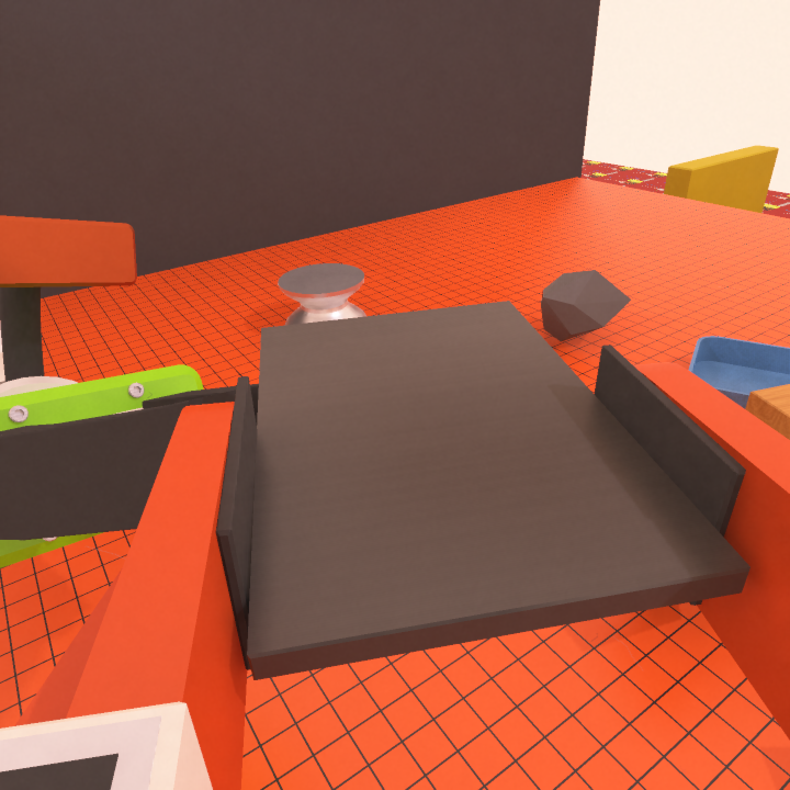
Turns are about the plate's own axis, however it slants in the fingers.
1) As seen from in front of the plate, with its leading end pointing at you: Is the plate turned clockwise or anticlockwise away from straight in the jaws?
Clockwise
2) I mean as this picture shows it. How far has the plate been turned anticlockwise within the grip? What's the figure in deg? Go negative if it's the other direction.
2
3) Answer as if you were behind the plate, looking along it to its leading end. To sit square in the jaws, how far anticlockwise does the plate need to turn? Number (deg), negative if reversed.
-2
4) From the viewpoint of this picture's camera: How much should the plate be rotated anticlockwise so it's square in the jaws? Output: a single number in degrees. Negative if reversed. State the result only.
-2
